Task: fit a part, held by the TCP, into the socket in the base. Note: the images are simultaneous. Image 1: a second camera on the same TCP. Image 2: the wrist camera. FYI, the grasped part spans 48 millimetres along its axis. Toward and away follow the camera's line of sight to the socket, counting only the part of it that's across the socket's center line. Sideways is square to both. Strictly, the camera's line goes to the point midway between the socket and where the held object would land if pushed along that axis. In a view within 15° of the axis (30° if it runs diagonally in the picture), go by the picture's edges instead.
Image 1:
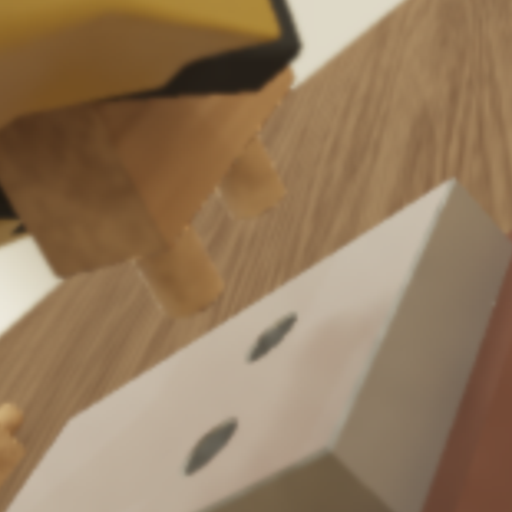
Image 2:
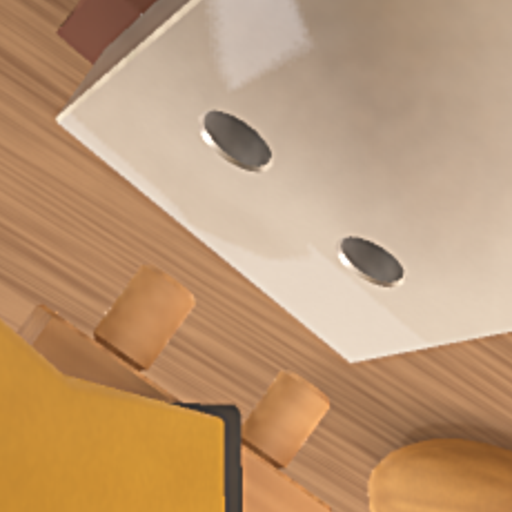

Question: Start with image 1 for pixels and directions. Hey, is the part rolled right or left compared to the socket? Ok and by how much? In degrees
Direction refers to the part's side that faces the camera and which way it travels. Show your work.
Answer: Across its tip, its midline runs from [204, 259] to [255, 246]
Matched to the socket, that would run from [204, 258] to [255, 246]
So it's rolled about 2° right
Final answer: 2° right
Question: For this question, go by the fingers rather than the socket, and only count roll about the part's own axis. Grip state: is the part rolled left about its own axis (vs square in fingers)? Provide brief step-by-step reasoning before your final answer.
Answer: Across its tip, its midline runs from [204, 259] to [255, 246]
Square in the fingers, that would run from [208, 254] to [252, 250]
So it's rolled about 15° right
Final answer: no
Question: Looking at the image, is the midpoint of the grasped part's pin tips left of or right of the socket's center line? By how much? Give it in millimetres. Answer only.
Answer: 8.6 mm right
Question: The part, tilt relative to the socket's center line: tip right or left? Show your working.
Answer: Tip at [229, 252]
10 mm back along its center line: [182, 164]
If it were straight, that would be at [158, 176]
The difference has a component of 24.8 px right
At about 10.6 px/mm, that's 24.8 / 10.6 = 2.3 mm
Its back end leans asin(2.3 / 10) = 13° that way, so its tip points left
Final answer: left
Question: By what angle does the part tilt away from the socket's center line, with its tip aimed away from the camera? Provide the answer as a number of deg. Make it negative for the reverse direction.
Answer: 12
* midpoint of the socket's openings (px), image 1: [241, 389]
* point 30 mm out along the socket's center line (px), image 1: [29, 168]
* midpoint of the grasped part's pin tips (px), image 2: [242, 334]
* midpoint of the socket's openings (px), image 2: [305, 204]
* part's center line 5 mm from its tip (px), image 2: [213, 374]
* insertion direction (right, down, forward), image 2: [0.43, -0.85, 0.32]
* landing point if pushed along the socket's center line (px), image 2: [294, 246]
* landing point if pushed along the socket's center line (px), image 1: [307, 334]
